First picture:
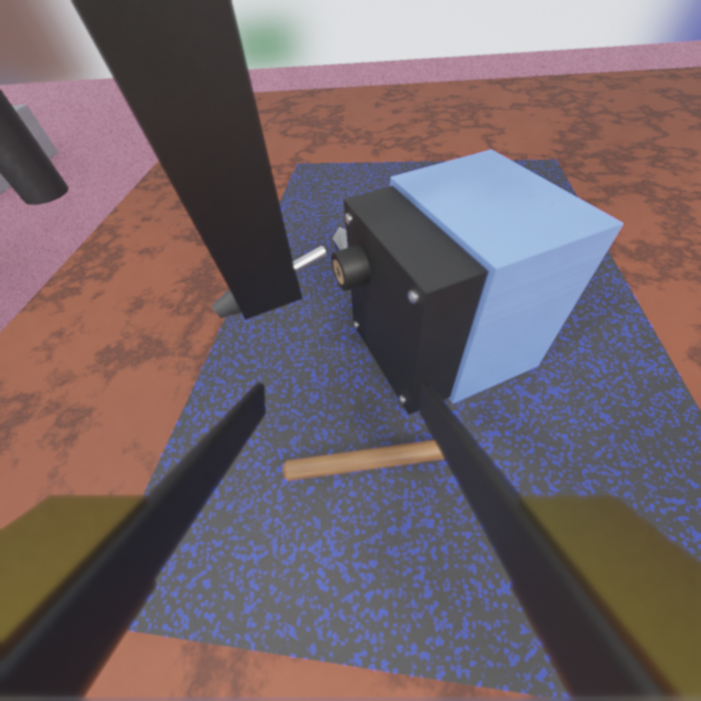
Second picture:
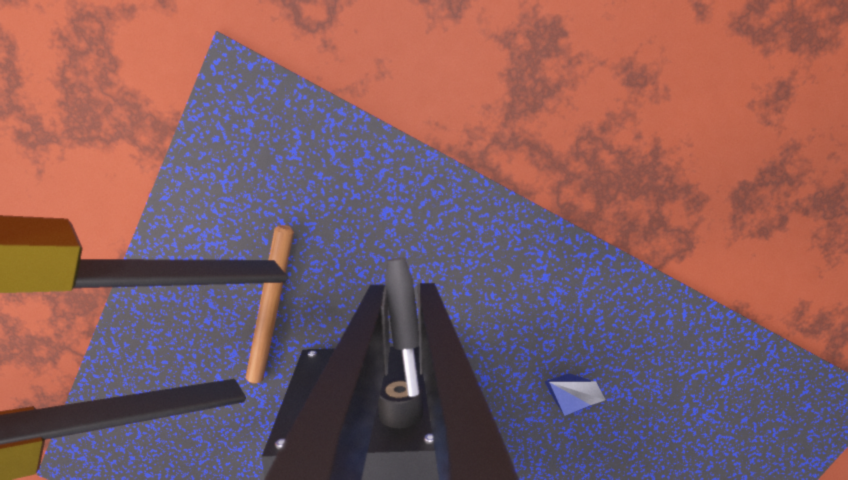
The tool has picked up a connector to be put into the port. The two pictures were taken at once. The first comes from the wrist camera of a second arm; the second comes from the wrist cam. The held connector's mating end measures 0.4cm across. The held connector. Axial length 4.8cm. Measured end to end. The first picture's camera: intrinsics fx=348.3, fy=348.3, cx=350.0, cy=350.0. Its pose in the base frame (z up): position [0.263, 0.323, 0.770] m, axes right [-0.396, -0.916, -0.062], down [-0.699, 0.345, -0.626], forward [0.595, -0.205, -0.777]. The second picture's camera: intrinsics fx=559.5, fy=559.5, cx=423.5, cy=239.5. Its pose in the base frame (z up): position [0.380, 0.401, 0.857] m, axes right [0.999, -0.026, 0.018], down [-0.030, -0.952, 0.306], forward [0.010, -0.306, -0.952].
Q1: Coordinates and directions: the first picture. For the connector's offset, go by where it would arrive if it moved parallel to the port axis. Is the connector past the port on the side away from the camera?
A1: No
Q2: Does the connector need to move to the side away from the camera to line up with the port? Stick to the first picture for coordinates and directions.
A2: Yes
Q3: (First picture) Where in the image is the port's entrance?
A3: [338, 272]
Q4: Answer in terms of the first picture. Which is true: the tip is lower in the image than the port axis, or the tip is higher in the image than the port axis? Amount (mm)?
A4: Higher, 9.7 mm
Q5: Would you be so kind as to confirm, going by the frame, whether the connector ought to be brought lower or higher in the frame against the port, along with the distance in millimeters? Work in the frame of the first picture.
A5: Lower, 9.7 mm
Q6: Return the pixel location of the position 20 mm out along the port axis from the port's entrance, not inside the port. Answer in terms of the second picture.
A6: [397, 339]
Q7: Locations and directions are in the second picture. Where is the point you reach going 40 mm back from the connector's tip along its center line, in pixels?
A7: [399, 282]
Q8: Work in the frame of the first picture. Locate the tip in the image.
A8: [324, 250]
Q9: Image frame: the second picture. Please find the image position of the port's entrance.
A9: [399, 389]
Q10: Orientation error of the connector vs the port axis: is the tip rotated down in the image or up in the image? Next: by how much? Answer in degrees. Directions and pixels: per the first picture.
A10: Up, 11.8°
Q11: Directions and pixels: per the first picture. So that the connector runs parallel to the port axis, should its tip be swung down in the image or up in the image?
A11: Down
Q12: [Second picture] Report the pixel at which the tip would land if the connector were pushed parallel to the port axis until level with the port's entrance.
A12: [413, 402]
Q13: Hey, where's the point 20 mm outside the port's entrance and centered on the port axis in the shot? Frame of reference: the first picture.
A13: [291, 287]
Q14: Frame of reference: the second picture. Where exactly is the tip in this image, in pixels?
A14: [413, 395]
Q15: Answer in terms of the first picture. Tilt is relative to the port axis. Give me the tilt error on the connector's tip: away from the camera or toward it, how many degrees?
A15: Toward the camera, 2.5°
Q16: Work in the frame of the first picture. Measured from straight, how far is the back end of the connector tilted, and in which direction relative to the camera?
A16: 2.5°, away from the camera
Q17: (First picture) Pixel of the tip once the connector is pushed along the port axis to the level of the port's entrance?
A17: [331, 247]
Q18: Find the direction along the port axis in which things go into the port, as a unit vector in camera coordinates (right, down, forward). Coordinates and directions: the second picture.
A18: [0.03, 0.95, 0.31]
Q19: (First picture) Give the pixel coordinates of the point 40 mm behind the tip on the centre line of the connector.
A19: [235, 301]
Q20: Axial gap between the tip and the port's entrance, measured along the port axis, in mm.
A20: 2.8 mm
